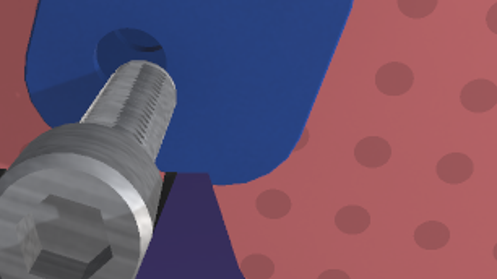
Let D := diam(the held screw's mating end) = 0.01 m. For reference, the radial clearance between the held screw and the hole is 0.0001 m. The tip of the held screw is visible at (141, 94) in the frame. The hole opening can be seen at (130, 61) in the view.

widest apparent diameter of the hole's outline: 74 px
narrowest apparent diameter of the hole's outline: 65 px
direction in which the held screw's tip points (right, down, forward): [0.08, -0.19, 0.98]
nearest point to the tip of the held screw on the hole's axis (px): (127, 68)
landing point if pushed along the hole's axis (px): (144, 86)
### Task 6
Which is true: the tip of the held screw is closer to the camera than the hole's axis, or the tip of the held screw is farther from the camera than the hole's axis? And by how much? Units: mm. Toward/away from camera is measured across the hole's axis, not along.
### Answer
3.0 mm farther
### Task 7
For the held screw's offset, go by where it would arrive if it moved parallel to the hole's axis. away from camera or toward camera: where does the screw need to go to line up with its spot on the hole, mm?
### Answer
toward camera, 3.0 mm
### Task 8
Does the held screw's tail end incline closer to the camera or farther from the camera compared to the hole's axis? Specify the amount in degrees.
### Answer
11° closer
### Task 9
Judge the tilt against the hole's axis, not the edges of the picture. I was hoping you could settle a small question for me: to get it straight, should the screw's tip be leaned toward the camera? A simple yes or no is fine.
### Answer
Yes
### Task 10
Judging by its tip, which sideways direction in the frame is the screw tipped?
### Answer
Right
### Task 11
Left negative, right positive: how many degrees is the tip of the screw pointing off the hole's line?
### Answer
3°
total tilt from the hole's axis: 12°
